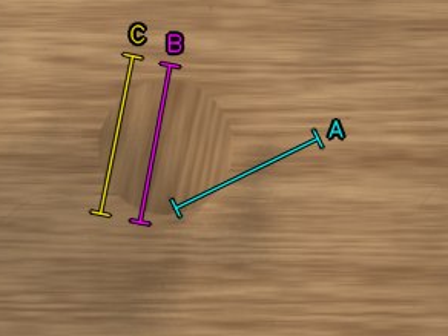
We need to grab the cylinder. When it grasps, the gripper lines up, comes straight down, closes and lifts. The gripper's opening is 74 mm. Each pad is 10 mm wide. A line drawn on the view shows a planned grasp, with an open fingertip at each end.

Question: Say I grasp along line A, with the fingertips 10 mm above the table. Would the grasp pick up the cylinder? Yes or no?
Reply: No
